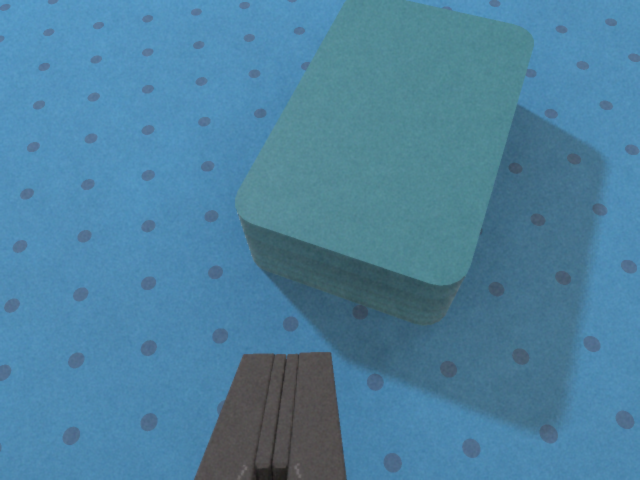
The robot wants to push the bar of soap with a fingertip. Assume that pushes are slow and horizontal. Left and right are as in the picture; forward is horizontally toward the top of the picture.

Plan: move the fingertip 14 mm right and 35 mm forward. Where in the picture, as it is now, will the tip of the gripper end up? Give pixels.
[348, 238]

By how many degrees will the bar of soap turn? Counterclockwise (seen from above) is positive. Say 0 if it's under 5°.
0

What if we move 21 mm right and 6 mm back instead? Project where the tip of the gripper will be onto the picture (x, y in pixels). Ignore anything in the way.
[387, 409]
